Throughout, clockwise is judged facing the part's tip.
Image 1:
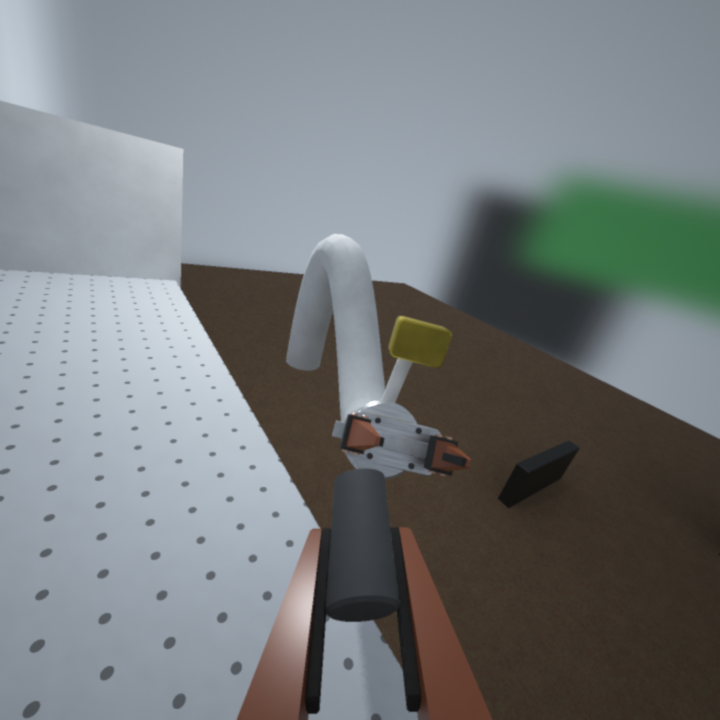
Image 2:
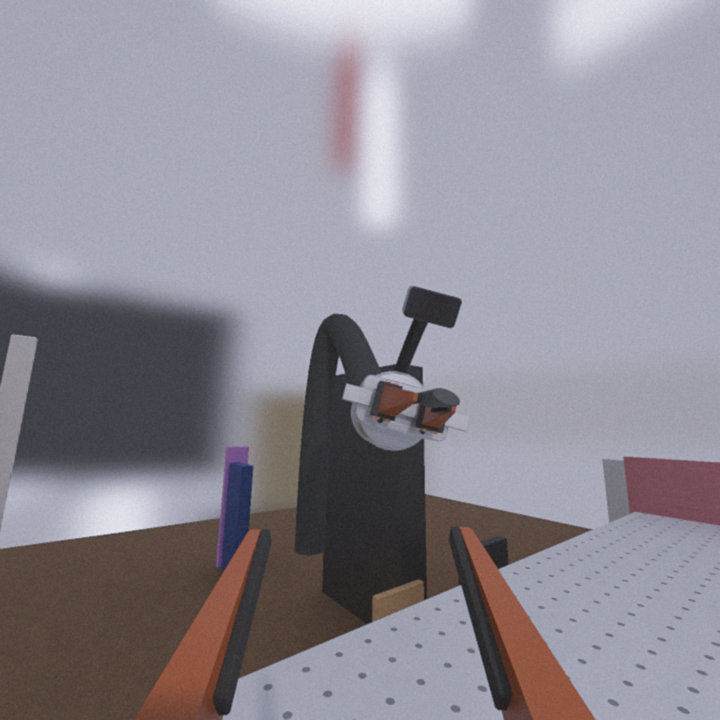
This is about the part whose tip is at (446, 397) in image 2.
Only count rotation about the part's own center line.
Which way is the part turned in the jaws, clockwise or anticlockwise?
Clockwise
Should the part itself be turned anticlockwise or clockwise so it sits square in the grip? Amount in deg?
Anticlockwise, 8°
